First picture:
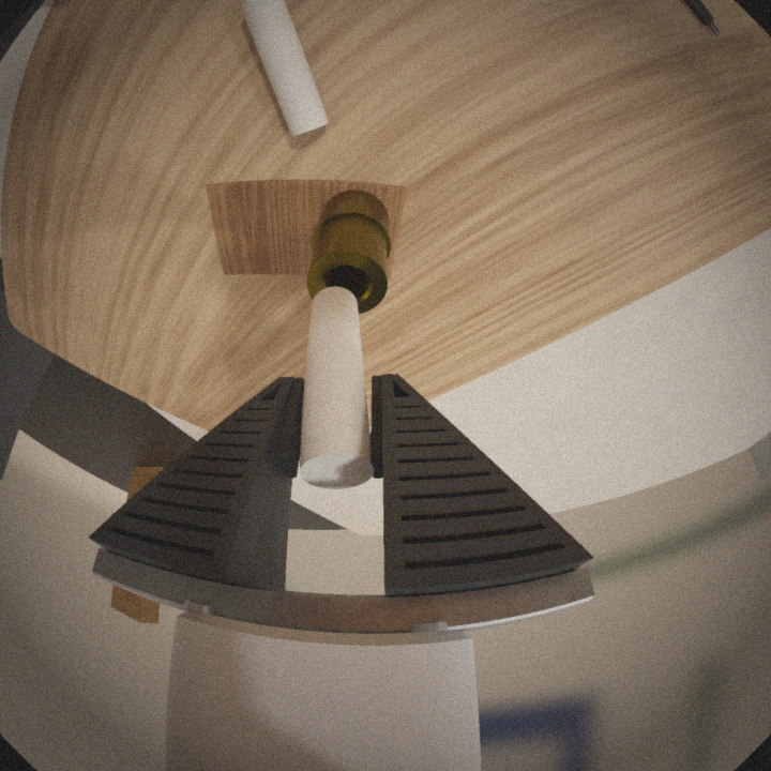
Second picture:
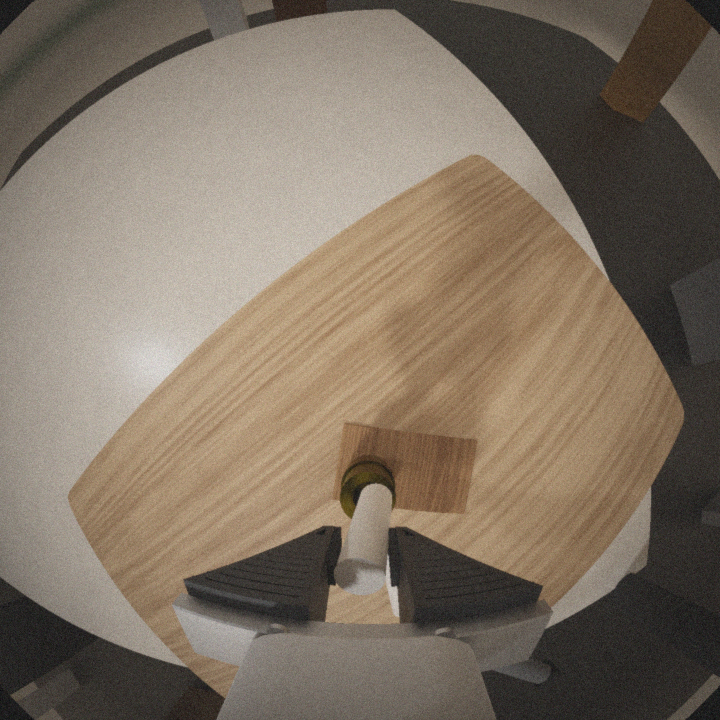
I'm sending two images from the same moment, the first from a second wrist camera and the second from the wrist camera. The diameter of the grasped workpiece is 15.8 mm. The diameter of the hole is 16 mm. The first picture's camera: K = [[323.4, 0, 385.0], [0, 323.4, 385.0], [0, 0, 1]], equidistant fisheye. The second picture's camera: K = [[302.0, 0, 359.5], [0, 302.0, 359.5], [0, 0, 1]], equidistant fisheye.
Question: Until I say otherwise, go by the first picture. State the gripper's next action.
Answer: Swing the grasped workpiece's rear end 4° to the left and 9° further from the camera, pivoting on its tip. Shift the grasped workpiece 3 mm to the right and 3 mm nearer to the camera. Then guide it straight in.
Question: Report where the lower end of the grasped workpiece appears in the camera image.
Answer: (334, 306)
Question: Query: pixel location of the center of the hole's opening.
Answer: (346, 285)
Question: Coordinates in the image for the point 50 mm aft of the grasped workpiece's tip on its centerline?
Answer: (335, 421)
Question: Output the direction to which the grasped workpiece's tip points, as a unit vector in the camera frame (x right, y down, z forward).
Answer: [-0.12, -0.72, 0.68]
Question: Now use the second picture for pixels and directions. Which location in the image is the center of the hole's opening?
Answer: (367, 498)
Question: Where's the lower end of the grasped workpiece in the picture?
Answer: (376, 498)
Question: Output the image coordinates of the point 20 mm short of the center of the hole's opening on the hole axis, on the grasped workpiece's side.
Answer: (367, 510)
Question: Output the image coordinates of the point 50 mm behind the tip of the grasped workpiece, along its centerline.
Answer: (364, 553)
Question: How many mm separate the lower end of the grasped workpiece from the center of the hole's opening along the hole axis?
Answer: 8 mm
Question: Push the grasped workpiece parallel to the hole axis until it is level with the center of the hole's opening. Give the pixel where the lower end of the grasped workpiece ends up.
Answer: (375, 494)
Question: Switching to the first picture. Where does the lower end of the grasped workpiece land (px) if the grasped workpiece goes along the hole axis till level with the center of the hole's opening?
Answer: (336, 291)
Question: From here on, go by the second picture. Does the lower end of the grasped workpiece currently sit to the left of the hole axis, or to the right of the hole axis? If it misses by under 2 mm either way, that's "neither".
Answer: Right
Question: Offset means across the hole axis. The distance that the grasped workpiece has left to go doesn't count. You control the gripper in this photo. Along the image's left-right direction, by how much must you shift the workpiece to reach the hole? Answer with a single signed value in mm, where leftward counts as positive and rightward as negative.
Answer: +4 mm
